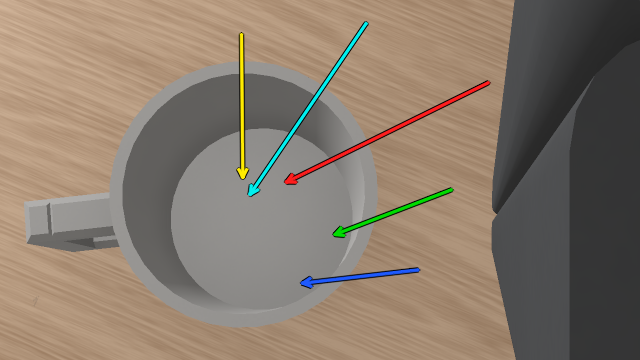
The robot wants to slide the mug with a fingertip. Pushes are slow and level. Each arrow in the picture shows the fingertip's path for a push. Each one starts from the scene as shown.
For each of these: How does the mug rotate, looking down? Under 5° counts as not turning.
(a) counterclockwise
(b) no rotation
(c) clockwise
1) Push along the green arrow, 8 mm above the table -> c
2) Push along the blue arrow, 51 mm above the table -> c
